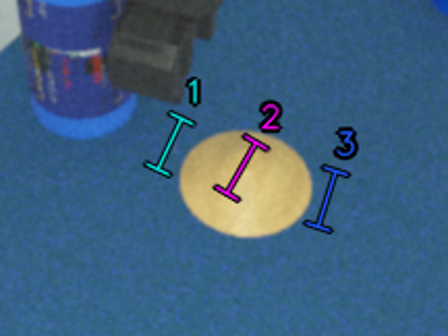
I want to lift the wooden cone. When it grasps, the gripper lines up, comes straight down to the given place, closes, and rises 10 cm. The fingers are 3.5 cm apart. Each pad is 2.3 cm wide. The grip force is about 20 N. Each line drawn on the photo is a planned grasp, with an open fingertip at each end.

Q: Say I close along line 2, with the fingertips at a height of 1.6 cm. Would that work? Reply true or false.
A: false
